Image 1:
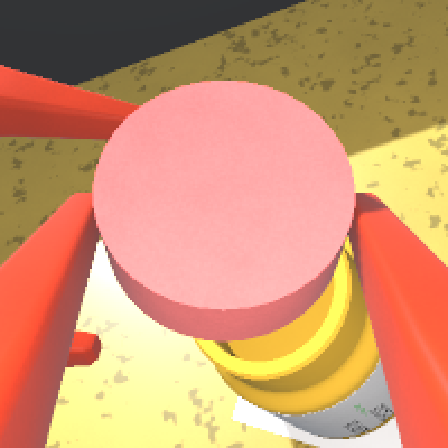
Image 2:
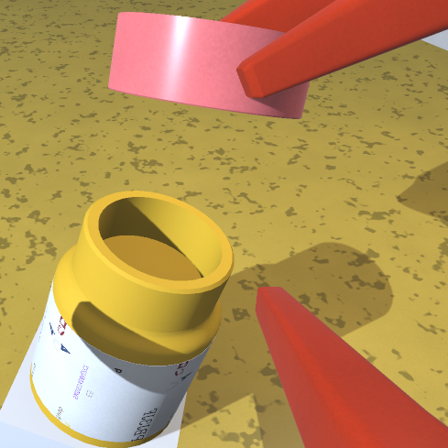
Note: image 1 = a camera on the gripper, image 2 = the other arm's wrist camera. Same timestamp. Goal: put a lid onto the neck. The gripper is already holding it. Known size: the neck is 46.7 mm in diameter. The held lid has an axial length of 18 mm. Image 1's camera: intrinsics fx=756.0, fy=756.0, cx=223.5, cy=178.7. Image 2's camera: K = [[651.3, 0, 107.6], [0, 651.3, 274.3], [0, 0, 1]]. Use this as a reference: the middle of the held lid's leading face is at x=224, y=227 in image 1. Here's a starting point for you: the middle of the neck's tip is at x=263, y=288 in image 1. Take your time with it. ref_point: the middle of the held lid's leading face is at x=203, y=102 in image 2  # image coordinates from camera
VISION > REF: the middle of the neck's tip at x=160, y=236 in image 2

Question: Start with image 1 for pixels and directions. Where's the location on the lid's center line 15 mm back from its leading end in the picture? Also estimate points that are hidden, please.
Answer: x=224, y=193

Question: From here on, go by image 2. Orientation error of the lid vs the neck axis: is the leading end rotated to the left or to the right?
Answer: right

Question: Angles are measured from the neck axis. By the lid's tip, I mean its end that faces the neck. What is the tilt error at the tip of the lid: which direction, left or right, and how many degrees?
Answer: Right, 11°

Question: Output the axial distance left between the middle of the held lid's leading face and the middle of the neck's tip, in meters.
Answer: 0.0408 m

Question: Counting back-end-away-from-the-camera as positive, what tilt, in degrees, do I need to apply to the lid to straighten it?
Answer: -21 degrees

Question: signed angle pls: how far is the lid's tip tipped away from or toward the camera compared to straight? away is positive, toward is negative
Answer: -21°

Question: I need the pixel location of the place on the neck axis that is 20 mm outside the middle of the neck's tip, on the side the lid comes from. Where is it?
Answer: x=182, y=181

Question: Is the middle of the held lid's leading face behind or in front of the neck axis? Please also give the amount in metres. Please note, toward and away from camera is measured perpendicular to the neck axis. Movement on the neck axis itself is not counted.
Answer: behind, 0.0060 m

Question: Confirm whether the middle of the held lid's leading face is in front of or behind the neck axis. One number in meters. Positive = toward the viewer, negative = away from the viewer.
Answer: -0.0060

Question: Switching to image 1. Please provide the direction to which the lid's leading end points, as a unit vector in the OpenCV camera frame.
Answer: [0.00, 0.50, 0.87]

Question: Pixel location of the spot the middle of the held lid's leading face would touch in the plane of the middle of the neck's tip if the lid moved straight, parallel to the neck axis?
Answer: x=286, y=286

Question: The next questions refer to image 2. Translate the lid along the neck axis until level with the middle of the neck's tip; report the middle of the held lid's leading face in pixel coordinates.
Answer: x=158, y=222

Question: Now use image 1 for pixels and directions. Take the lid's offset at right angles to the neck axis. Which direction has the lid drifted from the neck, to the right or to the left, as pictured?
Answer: It has drifted to the right.

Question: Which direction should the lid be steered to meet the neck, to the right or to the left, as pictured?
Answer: It should be steered to the left.
